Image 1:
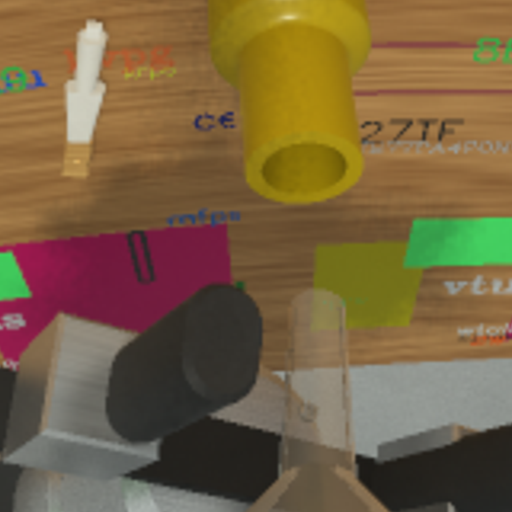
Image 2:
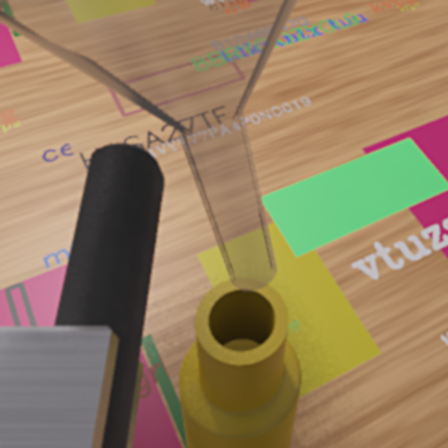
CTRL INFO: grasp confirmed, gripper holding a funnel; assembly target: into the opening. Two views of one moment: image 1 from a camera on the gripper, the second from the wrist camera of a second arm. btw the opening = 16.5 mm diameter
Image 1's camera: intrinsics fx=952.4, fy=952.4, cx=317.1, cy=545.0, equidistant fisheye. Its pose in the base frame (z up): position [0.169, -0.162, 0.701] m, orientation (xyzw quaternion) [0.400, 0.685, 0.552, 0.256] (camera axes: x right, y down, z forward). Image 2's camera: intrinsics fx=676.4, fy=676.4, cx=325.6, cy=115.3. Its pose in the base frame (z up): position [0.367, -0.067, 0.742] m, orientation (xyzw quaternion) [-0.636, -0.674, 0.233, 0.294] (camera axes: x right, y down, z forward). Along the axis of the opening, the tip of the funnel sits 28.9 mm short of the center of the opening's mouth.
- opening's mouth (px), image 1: (304,169)
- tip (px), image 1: (317,309)
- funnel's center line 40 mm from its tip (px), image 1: (317,484)
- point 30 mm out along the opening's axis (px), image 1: (318,301)
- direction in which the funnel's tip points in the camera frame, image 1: [0.00, -0.84, 0.54]
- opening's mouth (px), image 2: (242,319)
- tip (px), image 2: (253,272)
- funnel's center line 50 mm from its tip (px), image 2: (194,68)
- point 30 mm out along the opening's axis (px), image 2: (243,252)
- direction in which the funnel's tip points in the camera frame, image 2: [0.14, 0.82, 0.55]
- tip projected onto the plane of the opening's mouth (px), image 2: (251,335)
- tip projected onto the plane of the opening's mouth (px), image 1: (304,183)

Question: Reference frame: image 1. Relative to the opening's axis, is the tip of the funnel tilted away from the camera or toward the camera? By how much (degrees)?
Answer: away, 18 degrees

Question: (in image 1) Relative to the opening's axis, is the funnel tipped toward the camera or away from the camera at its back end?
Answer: toward

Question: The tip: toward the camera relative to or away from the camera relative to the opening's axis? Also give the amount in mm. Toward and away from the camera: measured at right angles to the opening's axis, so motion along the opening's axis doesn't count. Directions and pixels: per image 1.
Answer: away, 4.7 mm

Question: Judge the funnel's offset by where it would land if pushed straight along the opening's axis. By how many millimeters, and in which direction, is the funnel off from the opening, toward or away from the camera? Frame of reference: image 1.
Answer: 4.7 mm away from the camera

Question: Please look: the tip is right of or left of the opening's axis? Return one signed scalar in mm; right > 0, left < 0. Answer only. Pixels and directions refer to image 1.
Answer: -0.3

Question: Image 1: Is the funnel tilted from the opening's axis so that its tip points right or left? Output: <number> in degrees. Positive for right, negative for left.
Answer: +4

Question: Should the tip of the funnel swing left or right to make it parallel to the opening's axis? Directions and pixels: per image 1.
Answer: left
